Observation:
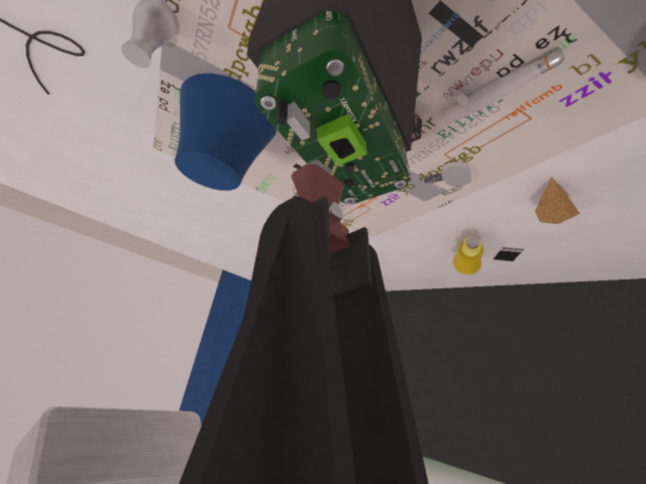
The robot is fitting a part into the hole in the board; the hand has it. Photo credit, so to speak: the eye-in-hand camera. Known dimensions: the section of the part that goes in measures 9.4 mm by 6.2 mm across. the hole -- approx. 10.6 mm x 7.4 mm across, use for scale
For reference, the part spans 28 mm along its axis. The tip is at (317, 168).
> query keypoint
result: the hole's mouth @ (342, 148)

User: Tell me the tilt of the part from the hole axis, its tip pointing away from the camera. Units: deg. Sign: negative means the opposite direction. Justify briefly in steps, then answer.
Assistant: Tip at (317, 168)
10 mm back along its center line: (318, 192)
If it were straight, that would be at (317, 191)
The difference has a component of 1.1 px away from the camera
At about 1.85 px/mm, that's 1.1 / 1.85 = 0.6 mm
Its tail end leans asin(0.6 / 10) = 3° that way, so its tip points towards the camera
Answer: -3
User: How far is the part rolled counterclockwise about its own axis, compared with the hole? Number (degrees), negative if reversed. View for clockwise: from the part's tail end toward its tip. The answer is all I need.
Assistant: 10
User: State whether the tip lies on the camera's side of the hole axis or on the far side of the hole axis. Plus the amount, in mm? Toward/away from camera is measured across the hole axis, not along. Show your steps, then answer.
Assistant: Tip at (317, 168), hole at (342, 148)
Gap along the axis ≈ 14.6 mm
Pushed straight in, it lands at (316, 137)
Its miss has a component of 12.1 px towards the camera
Scale that way ≈ 1.98 px/mm
Offset = 12.1 / 1.98 = 6.1 mm
Answer: camera's side, 6.1 mm
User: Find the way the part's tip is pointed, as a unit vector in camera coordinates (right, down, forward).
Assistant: [-0.06, -0.90, 0.43]
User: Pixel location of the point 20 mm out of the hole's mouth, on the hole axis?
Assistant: (345, 190)
